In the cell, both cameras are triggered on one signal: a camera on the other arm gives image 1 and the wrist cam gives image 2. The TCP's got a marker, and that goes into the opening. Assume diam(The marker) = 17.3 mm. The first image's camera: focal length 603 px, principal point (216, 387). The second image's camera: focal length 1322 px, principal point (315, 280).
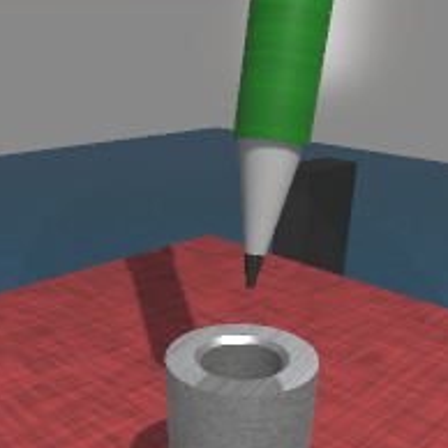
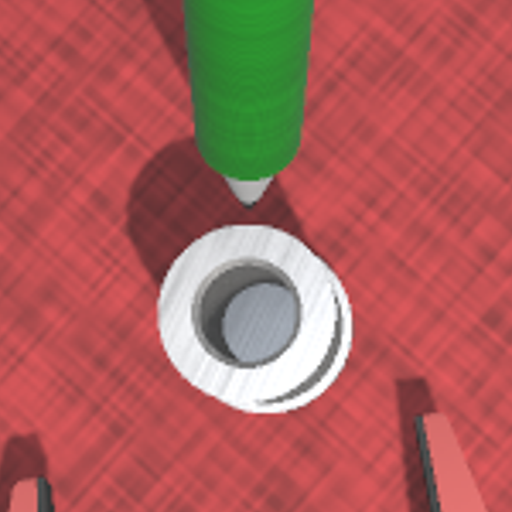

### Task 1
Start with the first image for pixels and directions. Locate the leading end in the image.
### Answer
(249, 288)

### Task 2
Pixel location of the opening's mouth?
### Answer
(241, 356)

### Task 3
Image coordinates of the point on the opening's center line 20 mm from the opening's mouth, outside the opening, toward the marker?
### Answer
(245, 270)

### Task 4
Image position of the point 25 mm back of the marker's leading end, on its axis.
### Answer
(265, 179)

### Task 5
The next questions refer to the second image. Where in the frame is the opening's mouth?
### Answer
(246, 312)

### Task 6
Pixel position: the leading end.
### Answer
(248, 206)

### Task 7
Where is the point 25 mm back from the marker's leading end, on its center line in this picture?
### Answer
(248, 151)

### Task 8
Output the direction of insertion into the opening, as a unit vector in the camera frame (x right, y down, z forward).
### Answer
[0.06, 0.10, 0.99]

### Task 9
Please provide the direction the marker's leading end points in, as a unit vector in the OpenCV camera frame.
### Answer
[-0.05, 0.31, 0.95]

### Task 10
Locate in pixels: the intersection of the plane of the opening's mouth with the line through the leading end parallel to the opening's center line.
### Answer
(253, 213)

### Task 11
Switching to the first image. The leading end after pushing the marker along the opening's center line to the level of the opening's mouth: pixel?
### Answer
(248, 320)

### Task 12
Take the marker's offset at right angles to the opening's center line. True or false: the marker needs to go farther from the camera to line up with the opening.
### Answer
False

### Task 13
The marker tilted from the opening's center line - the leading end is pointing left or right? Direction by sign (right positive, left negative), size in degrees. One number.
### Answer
-5.9

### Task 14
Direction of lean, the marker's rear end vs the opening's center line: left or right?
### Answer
right

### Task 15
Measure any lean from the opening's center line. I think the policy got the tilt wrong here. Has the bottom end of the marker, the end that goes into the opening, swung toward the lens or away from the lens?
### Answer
toward

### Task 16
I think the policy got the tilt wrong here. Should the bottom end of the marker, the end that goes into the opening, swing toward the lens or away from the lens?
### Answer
away

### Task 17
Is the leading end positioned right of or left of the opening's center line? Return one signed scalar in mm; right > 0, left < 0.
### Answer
1.2

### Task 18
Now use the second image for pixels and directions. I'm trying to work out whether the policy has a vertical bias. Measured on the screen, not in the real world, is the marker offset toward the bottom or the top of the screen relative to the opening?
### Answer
Top

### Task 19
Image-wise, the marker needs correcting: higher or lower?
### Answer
Lower
